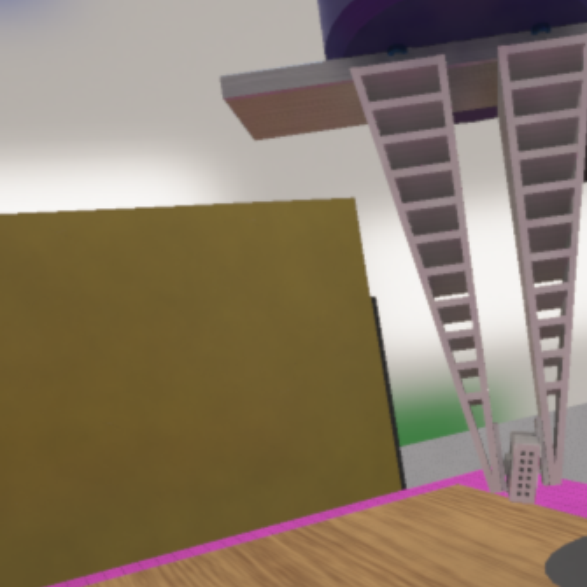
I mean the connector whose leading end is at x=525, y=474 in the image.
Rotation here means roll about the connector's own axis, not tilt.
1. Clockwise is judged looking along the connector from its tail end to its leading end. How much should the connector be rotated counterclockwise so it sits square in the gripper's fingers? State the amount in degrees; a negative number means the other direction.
-13
